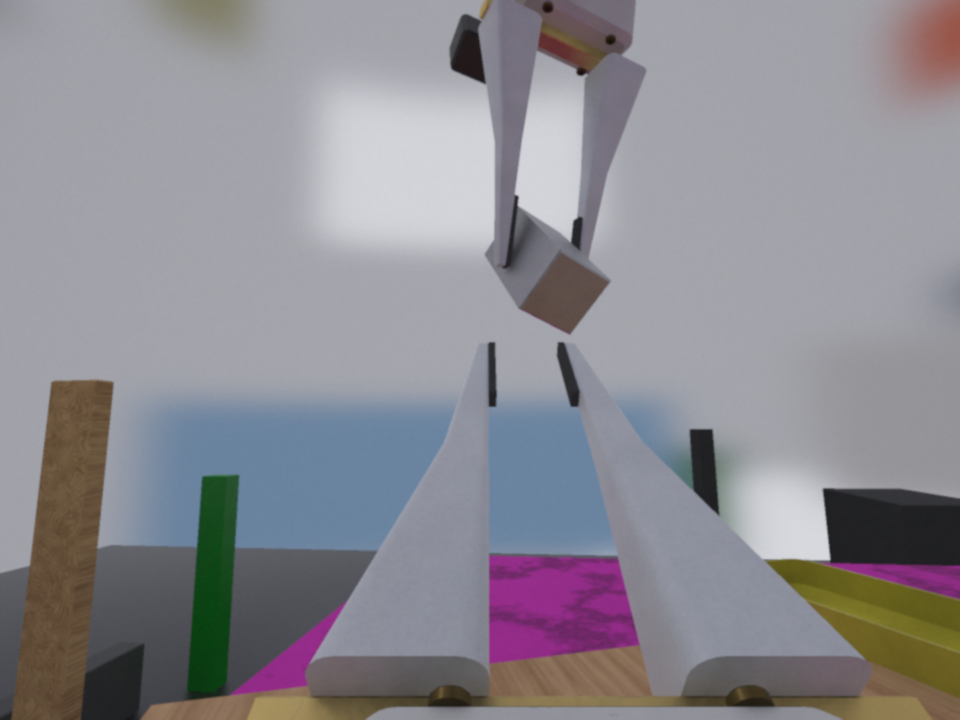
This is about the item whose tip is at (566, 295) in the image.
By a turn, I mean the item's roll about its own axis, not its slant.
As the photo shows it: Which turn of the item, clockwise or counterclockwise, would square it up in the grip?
Counterclockwise
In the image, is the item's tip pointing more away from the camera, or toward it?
Toward
